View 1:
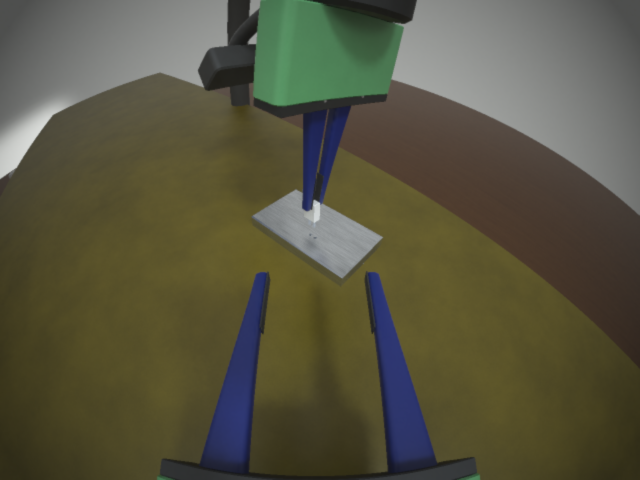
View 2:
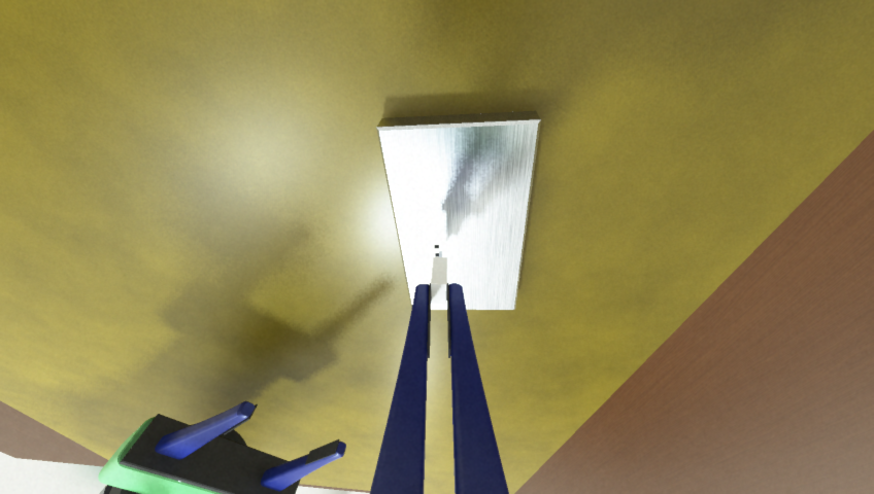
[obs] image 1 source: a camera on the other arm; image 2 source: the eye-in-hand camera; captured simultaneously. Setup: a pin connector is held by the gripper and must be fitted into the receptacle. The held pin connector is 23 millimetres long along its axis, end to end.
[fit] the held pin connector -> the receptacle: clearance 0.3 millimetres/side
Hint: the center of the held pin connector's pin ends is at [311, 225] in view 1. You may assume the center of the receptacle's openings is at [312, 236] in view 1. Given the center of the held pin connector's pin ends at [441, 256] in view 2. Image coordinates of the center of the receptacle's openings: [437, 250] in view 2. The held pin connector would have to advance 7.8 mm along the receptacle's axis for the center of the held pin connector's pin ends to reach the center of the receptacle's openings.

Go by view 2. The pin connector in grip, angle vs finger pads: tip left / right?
Right

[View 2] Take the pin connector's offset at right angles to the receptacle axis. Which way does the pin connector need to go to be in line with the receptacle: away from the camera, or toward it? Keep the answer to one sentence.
It needs to go away from the camera.

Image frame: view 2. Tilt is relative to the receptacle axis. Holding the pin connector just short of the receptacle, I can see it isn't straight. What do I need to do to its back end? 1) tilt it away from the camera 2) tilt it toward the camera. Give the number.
1

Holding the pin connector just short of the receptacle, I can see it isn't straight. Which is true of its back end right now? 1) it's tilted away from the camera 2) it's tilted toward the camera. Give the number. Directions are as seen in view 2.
2

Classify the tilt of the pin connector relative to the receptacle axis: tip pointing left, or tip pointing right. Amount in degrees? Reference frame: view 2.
1 degree left

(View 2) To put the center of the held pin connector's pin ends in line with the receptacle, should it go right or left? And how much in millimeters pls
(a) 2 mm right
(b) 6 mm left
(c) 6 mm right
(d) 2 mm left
d

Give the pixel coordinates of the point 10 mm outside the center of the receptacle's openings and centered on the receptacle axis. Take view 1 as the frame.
[313, 226]

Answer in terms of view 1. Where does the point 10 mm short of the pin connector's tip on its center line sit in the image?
[311, 215]

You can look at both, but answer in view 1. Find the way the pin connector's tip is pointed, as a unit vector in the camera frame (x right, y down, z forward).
[-0.02, 0.75, 0.67]

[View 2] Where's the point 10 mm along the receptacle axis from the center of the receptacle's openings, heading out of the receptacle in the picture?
[435, 265]

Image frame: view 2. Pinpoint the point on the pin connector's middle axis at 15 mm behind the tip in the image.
[439, 279]

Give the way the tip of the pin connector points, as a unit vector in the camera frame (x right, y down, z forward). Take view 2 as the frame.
[0.04, -0.60, 0.80]

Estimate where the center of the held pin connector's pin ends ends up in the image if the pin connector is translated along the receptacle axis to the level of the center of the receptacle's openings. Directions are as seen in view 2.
[442, 245]

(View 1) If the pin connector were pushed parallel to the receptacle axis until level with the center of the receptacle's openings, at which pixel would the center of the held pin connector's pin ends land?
[311, 232]

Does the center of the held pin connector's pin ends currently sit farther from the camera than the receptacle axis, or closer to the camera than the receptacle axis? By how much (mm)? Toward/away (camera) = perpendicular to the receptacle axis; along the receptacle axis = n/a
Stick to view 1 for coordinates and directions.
4 mm farther

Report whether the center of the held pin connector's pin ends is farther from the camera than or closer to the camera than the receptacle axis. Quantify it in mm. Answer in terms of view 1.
4 mm farther

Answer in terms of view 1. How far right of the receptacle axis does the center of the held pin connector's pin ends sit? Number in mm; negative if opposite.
-1

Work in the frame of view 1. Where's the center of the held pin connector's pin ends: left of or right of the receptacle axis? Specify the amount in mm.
1 mm left
